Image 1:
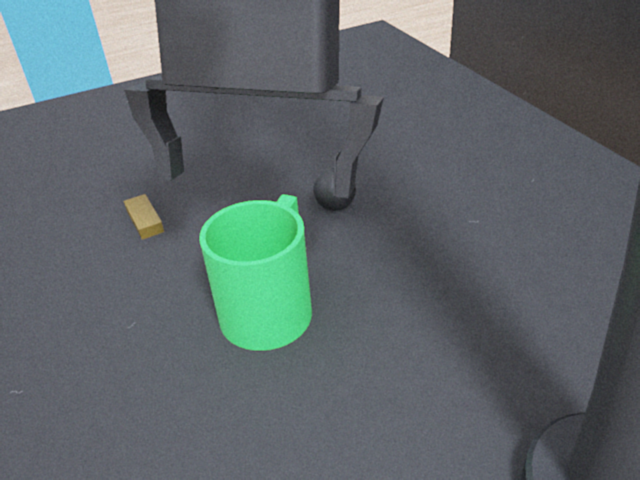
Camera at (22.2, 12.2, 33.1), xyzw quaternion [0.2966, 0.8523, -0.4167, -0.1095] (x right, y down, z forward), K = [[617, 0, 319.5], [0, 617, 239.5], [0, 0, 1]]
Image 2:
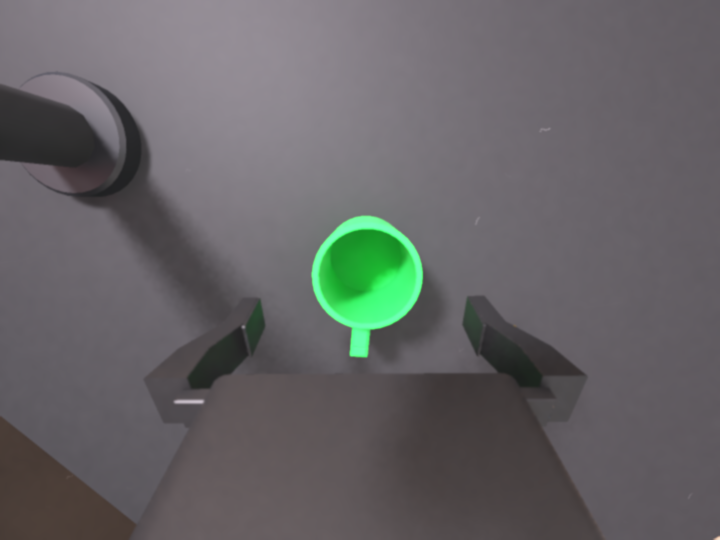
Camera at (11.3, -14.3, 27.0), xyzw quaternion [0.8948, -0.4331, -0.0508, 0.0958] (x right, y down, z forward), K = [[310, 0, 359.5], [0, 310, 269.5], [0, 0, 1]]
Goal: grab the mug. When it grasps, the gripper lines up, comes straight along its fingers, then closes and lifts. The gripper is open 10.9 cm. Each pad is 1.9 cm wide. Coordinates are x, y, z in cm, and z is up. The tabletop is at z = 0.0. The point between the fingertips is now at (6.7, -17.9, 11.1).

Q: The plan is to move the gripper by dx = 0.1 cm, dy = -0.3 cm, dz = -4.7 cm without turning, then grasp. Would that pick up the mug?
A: Yes.

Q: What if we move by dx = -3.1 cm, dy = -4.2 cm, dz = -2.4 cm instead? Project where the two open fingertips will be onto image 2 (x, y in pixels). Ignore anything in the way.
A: (300, 372) and (467, 371)

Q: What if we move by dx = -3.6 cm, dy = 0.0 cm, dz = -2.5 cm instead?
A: (243, 340) and (414, 338)

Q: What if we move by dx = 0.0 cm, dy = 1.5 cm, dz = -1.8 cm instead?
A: (252, 286) and (435, 284)

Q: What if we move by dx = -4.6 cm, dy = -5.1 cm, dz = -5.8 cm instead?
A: (307, 369) and (449, 368)
